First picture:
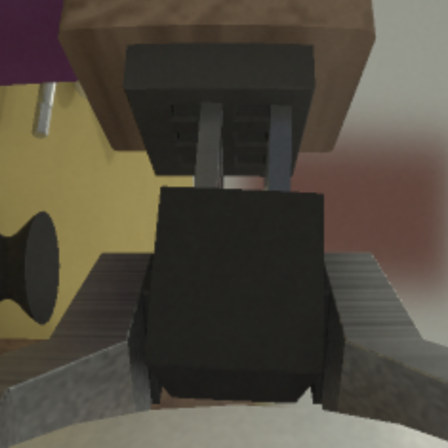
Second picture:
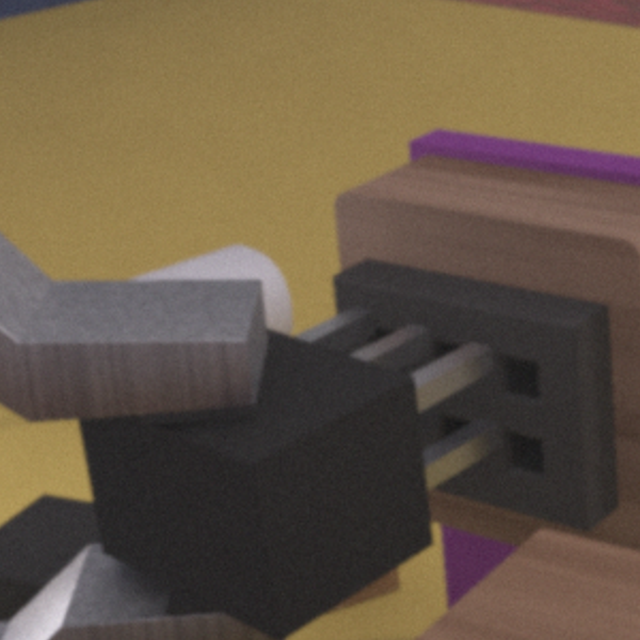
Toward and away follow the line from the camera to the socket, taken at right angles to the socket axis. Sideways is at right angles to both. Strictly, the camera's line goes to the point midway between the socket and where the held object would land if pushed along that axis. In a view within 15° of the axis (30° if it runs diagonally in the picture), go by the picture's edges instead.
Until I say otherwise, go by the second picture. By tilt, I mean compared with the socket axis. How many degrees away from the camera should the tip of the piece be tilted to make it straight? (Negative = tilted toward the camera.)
7°
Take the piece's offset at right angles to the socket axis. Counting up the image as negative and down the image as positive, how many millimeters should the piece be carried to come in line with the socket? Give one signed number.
+5.6 mm
